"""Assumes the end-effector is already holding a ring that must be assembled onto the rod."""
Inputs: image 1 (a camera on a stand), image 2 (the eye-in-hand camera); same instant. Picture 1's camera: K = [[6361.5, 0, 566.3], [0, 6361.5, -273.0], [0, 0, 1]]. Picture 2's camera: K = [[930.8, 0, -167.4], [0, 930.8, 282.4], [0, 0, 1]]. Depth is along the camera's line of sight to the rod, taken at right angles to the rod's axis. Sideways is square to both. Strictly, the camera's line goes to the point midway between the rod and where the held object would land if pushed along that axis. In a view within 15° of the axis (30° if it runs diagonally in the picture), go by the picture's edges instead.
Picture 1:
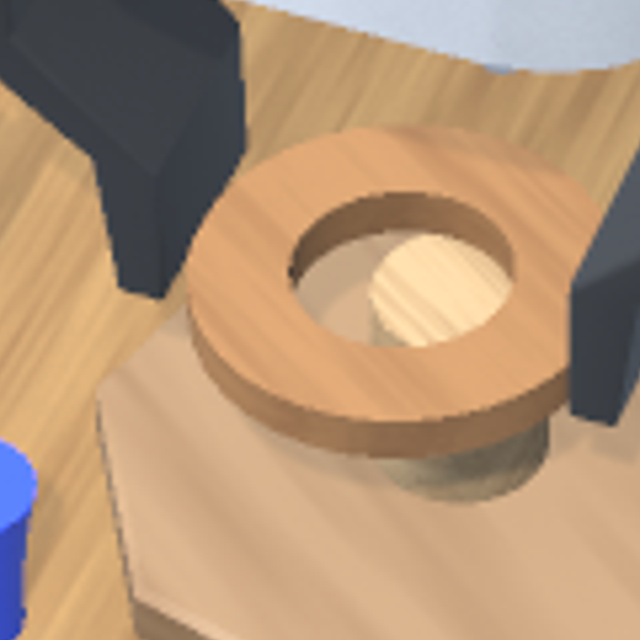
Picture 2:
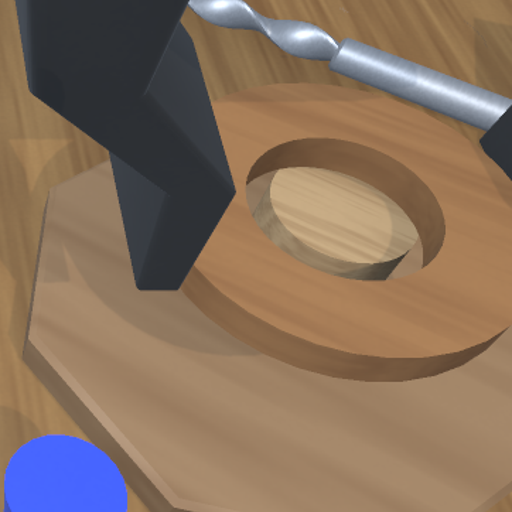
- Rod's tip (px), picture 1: [463, 292]
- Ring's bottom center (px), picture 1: [403, 308]
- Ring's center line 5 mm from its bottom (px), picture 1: [402, 272]
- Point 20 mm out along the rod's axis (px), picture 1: [466, 147]
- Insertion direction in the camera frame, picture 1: [-0.03, 0.78, 0.63]
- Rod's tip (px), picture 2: [343, 206]
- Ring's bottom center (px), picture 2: [325, 233]
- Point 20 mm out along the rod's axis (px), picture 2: [422, 90]
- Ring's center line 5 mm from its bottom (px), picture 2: [341, 207]
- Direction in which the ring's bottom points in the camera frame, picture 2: [0.03, 0.59, 0.81]
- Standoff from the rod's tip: 0.9 mm
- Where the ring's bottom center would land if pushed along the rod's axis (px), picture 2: [322, 238]
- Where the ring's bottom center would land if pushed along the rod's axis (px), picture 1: [403, 314]
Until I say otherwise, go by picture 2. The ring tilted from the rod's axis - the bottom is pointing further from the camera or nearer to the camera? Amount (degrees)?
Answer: Further, 1 degree
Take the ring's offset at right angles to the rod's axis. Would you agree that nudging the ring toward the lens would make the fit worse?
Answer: Yes
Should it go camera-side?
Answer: No.
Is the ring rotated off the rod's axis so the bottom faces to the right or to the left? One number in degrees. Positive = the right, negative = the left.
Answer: 2
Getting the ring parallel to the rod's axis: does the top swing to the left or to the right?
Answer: Right
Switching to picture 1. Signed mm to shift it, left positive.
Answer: -6.0 mm
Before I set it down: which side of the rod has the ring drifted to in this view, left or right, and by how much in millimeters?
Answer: Left, 6.0 millimeters
